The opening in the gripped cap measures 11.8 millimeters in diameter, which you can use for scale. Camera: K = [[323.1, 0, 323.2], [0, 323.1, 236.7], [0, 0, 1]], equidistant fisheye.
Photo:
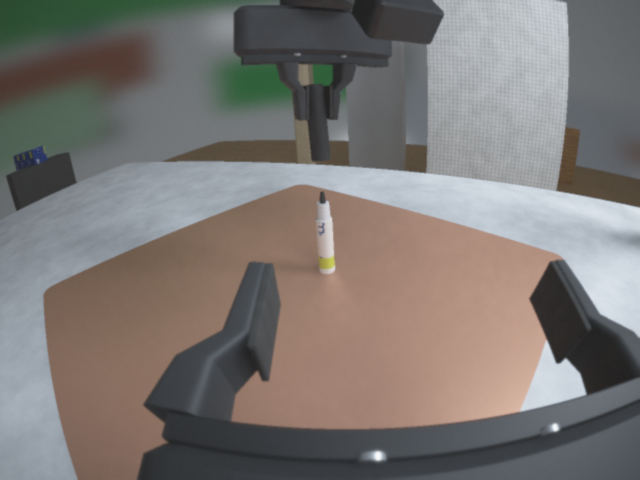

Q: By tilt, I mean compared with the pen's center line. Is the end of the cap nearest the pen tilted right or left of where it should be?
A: right
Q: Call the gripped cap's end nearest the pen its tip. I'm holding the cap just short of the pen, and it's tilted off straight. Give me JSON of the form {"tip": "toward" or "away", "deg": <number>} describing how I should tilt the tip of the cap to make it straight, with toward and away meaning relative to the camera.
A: {"tip": "away", "deg": 8}
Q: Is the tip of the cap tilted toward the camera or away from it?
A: toward
